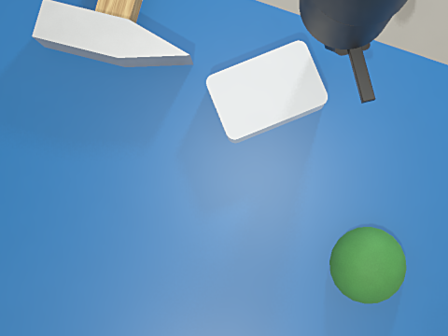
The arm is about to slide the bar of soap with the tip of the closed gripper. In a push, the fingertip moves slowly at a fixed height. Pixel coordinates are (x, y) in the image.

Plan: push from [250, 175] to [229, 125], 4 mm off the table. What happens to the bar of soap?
It slides, and turns clockwise by about 25° (seen from above).
